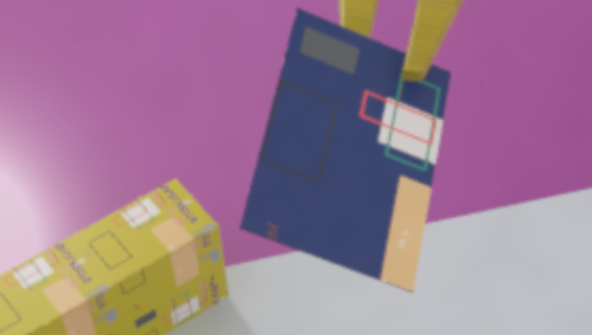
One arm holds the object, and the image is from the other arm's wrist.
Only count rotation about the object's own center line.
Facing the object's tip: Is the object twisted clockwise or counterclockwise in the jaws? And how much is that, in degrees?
Clockwise, 23.4°
